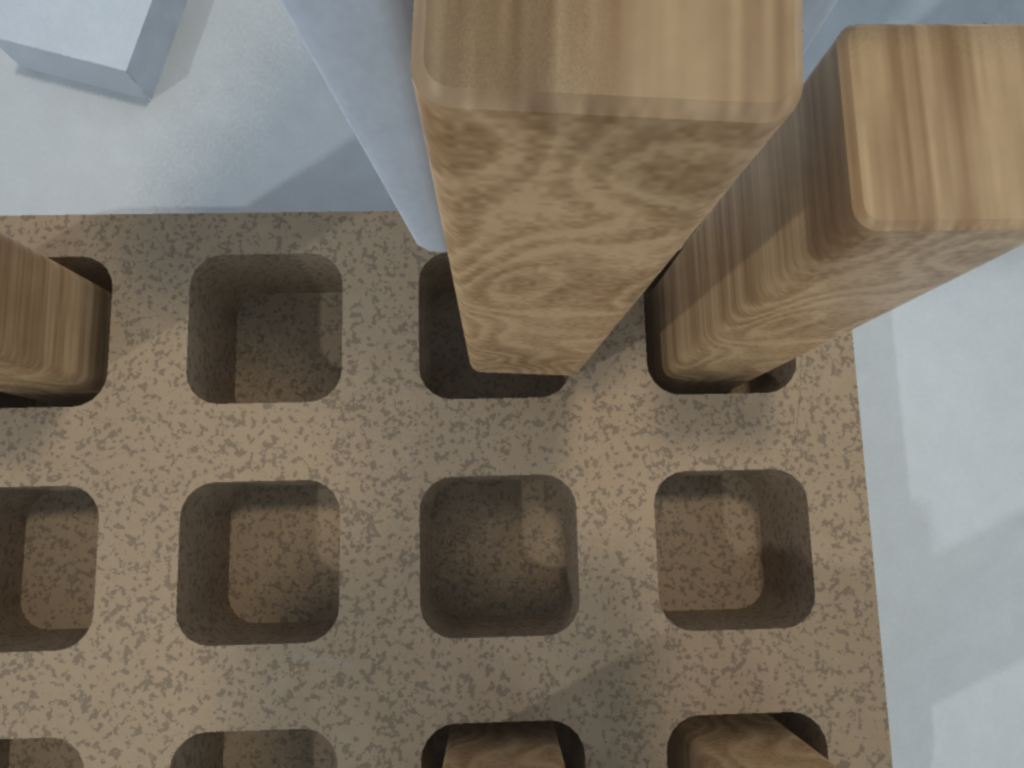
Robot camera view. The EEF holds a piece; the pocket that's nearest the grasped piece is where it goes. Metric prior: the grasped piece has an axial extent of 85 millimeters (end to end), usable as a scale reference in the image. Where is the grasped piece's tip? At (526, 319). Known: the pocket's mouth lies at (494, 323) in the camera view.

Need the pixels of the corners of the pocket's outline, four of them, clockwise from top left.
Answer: (418, 252), (567, 250), (572, 396), (419, 399)
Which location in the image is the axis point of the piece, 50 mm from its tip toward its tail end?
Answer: (551, 205)
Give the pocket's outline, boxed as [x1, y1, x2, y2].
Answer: [418, 250, 572, 399]
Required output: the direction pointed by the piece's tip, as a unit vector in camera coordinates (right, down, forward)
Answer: [-0.03, 0.11, 0.99]
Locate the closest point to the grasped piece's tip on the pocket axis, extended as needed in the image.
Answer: (494, 320)
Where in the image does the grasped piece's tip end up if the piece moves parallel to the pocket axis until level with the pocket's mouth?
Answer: (526, 322)
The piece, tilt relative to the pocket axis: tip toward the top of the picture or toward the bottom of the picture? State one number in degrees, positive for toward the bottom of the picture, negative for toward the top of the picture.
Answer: -2
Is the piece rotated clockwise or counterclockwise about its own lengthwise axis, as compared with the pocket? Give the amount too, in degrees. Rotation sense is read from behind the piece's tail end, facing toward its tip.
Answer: clockwise, 3°
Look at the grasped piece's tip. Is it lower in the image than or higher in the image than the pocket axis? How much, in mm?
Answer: higher, 0.2 mm
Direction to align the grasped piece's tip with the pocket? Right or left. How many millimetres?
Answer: left, 5.0 mm
